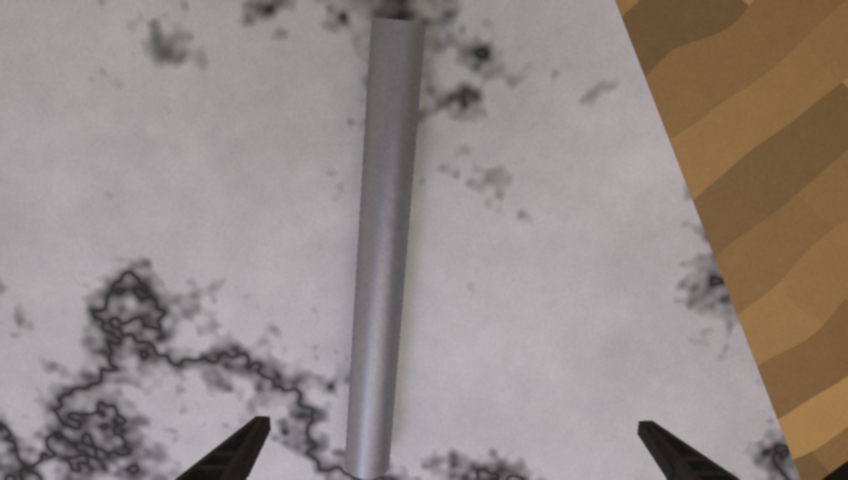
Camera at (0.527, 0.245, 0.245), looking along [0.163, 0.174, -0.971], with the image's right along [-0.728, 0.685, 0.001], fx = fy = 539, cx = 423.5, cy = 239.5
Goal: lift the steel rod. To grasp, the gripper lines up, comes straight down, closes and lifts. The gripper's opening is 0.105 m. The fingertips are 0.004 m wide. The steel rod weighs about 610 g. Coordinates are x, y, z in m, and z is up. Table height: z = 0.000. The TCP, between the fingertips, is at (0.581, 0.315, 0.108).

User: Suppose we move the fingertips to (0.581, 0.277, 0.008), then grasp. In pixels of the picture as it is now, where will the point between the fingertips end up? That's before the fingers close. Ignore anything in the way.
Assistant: (384, 244)

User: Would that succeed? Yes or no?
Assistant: Yes

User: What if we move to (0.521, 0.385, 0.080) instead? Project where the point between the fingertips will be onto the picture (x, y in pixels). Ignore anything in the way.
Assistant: (720, 404)

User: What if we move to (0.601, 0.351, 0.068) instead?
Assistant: (473, 460)

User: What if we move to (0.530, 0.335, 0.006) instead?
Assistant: (553, 259)

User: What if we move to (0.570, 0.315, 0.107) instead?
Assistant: (483, 398)

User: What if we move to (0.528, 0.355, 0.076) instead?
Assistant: (643, 352)

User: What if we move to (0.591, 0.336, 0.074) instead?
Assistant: (467, 426)

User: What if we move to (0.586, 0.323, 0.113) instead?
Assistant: (462, 464)
